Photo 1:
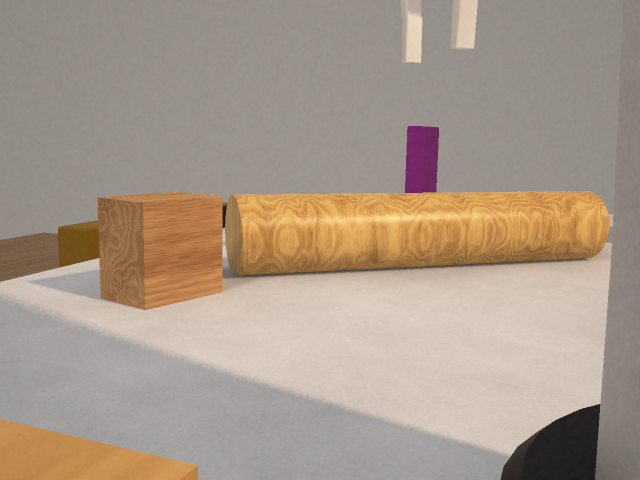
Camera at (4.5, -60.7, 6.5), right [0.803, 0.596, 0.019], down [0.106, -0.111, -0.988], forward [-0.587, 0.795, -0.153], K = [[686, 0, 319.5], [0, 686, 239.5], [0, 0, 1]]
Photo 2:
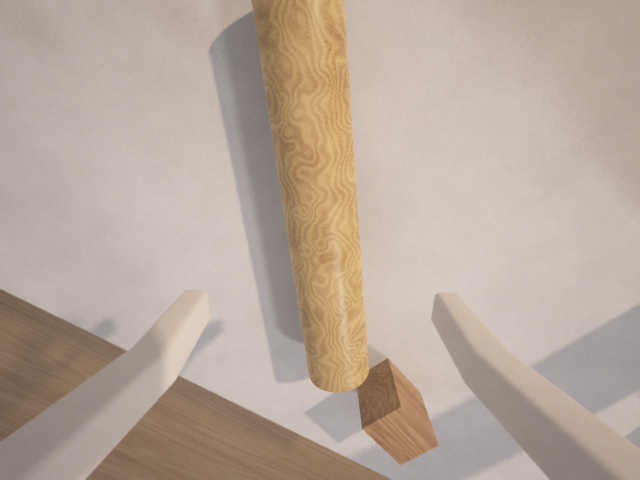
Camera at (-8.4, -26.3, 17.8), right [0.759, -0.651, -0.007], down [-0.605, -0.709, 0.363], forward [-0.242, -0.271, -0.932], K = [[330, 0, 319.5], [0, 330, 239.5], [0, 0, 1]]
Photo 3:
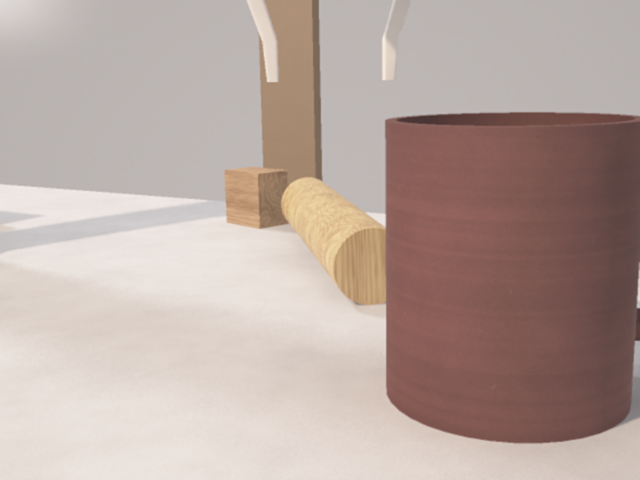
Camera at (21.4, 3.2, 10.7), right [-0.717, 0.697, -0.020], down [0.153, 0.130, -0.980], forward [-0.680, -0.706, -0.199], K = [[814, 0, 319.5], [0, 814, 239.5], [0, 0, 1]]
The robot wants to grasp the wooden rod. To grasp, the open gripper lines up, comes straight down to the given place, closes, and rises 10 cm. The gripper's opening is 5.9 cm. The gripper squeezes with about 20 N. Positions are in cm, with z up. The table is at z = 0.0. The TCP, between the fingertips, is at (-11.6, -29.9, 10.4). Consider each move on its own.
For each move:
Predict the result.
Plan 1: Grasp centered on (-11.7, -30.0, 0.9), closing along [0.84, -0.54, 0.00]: It's held firmly, and lifts cleanly.
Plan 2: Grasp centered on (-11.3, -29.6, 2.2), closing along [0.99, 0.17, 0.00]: A finger hits the wooden rod on the way in.
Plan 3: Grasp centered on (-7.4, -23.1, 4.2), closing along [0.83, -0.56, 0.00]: The fingers miss it, and close on air.
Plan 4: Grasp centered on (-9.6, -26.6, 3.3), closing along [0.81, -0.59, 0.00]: It slips out of the fingers as they lift.
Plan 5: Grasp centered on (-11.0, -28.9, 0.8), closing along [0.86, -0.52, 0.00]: It's held firmly, and lifts cleanly.
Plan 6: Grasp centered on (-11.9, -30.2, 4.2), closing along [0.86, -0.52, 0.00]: The fingers miss it, and close on air.
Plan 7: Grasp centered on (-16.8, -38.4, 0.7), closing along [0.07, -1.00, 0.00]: A finger hits the wooden block on the way in.
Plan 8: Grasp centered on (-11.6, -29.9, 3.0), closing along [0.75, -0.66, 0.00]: It slips out of the fingers as they lift.
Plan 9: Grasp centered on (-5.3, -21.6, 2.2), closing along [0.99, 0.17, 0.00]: A finger hits the wooden rod on the way in.
